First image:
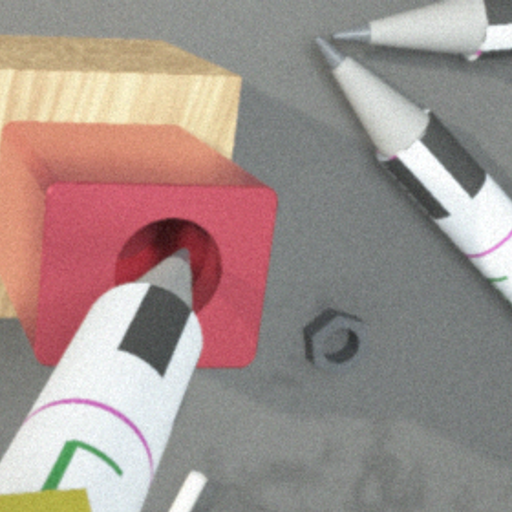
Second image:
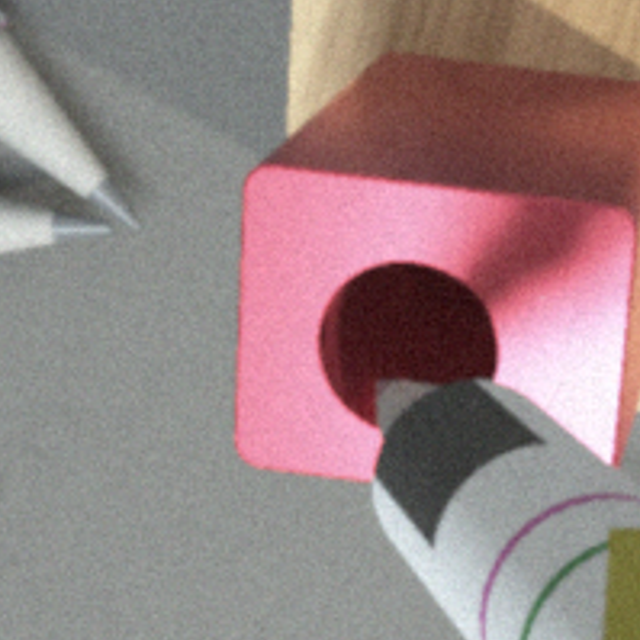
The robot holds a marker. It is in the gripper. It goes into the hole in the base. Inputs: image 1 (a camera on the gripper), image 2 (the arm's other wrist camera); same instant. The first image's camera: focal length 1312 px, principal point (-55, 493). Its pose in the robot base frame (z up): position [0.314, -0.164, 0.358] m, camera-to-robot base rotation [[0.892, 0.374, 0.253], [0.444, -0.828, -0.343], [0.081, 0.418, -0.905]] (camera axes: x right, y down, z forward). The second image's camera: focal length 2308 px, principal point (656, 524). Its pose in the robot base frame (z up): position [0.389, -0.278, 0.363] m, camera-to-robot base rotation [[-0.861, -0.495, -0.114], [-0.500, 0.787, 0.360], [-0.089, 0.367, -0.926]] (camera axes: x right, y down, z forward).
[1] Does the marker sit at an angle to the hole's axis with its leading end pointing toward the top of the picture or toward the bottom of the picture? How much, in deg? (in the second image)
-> 5° down

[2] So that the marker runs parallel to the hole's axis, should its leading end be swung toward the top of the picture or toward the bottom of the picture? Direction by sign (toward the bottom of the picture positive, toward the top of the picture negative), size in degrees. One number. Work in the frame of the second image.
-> -5

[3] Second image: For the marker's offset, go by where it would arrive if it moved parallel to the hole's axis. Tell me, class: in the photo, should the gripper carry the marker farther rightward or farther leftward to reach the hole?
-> It should carry it farther rightward.

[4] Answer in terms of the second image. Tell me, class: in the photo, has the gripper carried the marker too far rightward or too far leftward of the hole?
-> It has carried it too far leftward.

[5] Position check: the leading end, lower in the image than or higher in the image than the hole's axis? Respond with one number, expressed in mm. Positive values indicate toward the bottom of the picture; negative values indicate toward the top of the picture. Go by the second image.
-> 3.6

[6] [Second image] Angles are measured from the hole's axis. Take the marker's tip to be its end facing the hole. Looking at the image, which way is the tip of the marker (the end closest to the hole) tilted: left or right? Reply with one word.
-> left
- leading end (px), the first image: (183, 253)
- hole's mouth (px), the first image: (168, 272)
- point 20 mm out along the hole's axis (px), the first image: (197, 305)
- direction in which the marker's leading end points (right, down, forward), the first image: [0.32, -0.49, 0.81]
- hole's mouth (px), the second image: (408, 350)
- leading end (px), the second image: (384, 387)
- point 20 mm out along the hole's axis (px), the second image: (368, 412)
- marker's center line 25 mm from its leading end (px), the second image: (439, 445)
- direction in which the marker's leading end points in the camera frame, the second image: [-0.31, -0.27, 0.91]
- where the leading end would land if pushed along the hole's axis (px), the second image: (387, 382)
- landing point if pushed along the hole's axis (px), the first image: (181, 250)

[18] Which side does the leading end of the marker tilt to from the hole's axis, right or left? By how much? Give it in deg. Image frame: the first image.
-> 23° right

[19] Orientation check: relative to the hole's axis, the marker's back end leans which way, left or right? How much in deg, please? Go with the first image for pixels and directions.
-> 23° left
